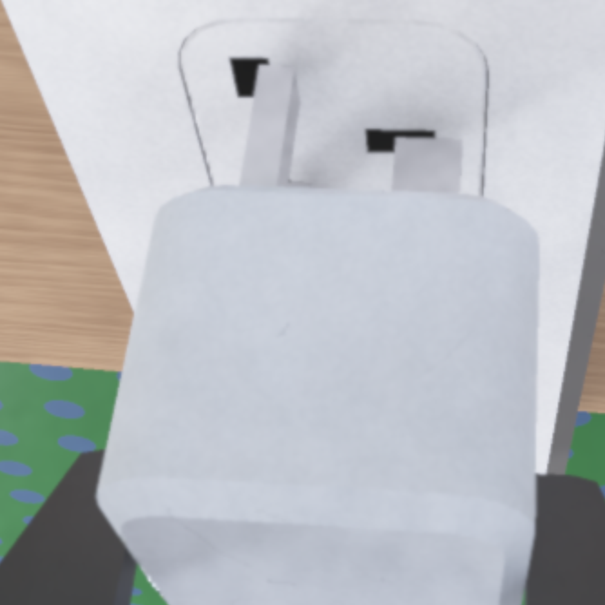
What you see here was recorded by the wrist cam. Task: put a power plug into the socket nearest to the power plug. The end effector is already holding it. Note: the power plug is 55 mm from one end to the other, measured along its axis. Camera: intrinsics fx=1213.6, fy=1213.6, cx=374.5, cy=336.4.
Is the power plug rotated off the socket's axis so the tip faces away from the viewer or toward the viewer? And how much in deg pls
1° toward
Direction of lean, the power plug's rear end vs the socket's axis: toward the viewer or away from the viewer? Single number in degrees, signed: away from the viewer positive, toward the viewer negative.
1
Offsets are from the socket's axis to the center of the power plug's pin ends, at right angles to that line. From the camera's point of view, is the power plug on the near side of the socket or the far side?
The near side.
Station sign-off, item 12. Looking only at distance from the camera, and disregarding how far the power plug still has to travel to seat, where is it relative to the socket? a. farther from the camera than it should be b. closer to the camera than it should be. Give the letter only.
b
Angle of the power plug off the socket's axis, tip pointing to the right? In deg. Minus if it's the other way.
1
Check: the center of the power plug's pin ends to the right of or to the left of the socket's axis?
Right
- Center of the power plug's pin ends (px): x=368, y=143
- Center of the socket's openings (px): x=340, y=140
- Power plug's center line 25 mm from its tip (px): x=349, y=320
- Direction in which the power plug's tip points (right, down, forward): [0.08, -0.87, 0.49]
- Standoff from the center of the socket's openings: 1.7 mm
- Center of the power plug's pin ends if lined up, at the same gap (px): x=339, y=151
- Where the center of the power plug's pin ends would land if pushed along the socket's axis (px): x=369, y=133
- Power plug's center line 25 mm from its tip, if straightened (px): x=352, y=319
